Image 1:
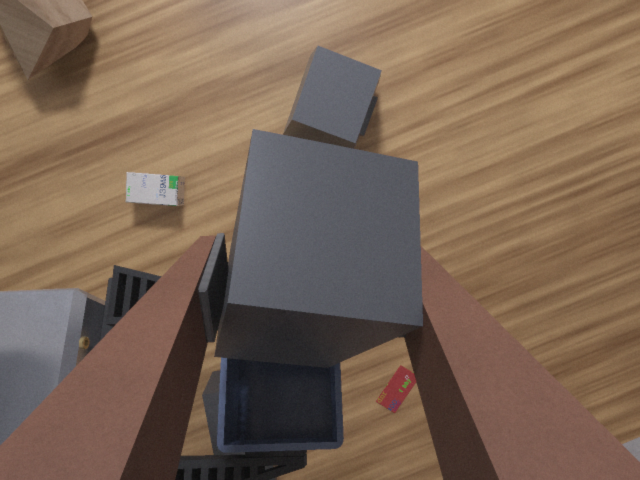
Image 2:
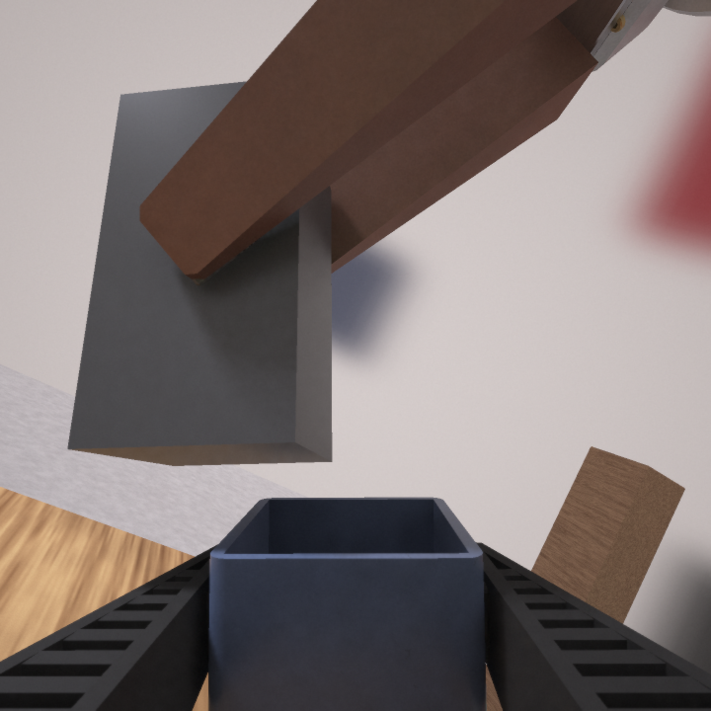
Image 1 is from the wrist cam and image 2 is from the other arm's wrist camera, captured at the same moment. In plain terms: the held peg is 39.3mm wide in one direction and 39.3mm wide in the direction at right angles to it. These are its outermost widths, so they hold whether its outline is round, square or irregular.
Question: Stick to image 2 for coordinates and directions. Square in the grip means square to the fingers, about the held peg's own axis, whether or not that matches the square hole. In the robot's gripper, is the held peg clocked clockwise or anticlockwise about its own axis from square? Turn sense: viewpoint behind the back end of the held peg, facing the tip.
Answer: clockwise
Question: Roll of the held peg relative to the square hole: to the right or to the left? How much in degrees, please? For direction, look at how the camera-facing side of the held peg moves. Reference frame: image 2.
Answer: left, 5°
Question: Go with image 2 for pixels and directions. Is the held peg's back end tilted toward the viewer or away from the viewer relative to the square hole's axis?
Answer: away
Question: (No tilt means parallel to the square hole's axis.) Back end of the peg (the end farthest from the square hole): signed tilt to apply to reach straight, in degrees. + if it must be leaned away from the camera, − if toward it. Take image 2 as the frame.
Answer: -13°
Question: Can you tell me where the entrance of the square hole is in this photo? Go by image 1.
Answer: [280, 383]
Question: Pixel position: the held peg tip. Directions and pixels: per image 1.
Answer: [277, 306]
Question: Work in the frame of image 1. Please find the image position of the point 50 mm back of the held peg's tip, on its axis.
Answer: [308, 261]
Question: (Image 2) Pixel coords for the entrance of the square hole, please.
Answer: [349, 521]
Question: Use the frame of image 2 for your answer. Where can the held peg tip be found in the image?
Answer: [221, 456]
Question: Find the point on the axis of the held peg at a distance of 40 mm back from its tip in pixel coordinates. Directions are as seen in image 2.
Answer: [232, 277]
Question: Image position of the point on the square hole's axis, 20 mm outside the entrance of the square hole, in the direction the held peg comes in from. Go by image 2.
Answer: [348, 421]
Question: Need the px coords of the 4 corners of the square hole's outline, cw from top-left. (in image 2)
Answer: [269, 499], [433, 499], [469, 553], [223, 553]
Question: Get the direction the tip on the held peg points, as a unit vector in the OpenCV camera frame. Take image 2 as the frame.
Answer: [0.02, 0.96, -0.29]
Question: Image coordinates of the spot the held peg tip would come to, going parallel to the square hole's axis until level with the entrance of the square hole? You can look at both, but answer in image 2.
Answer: [221, 522]
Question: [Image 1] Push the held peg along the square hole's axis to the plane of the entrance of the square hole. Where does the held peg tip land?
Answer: [279, 313]
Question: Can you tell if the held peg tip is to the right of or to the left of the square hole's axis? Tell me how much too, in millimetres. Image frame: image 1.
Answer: left, 1.1 mm
